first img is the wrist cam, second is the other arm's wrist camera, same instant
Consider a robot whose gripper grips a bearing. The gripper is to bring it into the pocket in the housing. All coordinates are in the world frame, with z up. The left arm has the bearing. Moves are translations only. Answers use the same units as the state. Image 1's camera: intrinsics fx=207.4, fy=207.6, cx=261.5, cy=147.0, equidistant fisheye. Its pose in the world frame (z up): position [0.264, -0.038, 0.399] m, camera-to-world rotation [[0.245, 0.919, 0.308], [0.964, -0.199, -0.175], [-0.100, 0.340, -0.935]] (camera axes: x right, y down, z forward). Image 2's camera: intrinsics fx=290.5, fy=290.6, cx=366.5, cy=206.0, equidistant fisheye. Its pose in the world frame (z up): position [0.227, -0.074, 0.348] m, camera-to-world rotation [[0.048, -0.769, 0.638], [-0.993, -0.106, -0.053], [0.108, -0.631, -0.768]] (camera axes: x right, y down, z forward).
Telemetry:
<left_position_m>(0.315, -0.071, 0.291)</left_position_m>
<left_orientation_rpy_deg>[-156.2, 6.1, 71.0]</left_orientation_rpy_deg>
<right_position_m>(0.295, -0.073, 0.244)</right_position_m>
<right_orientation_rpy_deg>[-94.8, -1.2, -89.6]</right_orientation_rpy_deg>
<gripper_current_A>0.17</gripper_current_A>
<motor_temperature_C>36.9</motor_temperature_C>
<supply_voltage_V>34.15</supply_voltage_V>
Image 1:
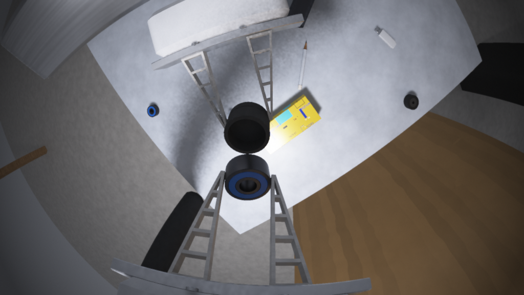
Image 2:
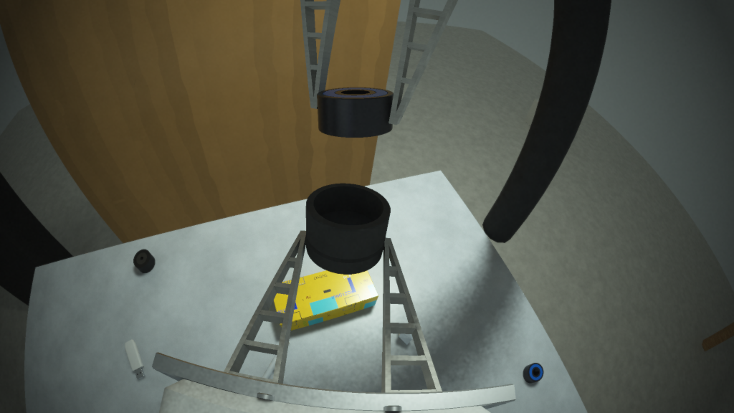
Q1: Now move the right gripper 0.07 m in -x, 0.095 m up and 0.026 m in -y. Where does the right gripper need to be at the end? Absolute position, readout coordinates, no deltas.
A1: (0.225, -0.099, 0.339)
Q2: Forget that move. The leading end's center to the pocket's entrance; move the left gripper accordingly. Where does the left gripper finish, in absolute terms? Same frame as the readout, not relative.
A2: (0.300, -0.072, 0.266)
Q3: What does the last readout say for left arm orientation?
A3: [-156.2, 6.1, 71.0]
